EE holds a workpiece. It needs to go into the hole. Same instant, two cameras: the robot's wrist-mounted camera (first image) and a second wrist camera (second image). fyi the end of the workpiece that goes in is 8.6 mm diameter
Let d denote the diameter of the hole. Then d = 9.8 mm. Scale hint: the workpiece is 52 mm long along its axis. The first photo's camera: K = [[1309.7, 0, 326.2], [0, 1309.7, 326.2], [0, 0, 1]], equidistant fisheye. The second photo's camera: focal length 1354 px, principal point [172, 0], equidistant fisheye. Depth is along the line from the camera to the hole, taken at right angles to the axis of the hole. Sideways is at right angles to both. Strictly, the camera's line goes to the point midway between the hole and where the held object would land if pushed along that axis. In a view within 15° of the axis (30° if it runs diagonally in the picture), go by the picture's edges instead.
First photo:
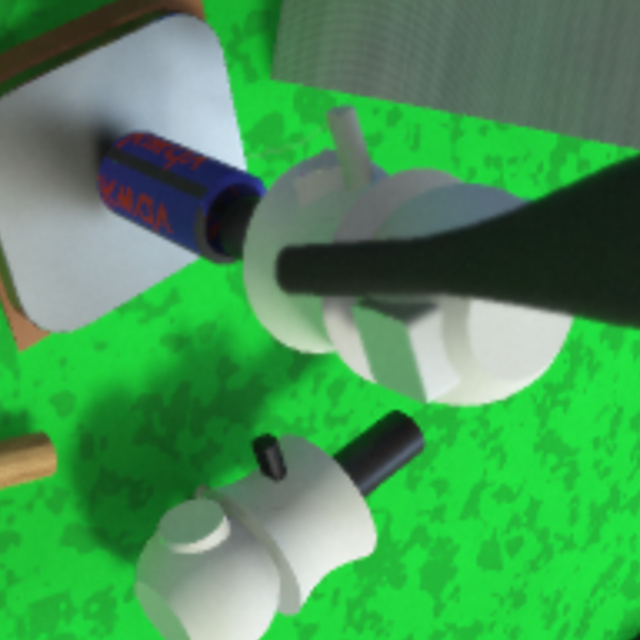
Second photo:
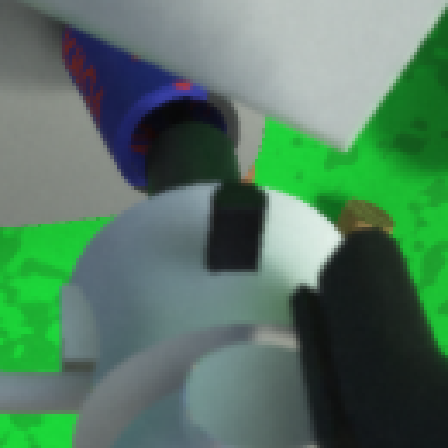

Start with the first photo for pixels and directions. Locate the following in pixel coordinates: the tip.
[247, 228]

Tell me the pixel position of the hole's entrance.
[234, 219]

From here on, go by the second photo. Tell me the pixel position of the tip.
[190, 158]

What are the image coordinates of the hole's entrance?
[179, 143]

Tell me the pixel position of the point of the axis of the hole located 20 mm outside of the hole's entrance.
[251, 261]

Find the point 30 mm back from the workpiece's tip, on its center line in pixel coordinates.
[226, 392]

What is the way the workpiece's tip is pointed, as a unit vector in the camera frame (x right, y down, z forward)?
[-0.08, -0.50, 0.86]

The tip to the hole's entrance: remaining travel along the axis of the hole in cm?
0.27 cm

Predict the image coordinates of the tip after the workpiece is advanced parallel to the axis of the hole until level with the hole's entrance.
[181, 144]

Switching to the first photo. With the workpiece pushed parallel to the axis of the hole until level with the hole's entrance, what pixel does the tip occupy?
[234, 222]

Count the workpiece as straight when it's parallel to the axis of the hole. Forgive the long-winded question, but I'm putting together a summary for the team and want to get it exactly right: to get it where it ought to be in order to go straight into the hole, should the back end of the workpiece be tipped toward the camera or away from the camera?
Away

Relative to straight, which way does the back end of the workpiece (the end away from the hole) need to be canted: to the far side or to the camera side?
Far side

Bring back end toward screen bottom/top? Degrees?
Toward screen bottom, 4°

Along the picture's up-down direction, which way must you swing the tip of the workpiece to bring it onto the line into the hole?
Upward

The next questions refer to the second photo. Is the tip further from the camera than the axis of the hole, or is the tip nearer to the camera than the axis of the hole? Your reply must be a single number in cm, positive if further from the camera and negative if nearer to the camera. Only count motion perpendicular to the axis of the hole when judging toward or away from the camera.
0.03
